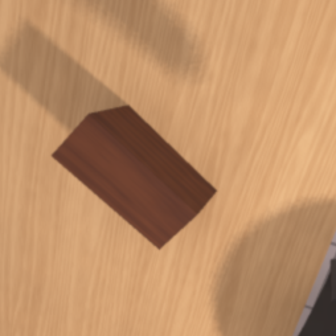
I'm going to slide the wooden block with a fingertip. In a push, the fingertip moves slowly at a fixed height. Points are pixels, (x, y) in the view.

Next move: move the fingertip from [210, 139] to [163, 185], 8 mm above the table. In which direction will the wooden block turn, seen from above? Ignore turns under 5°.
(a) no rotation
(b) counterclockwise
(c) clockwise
c
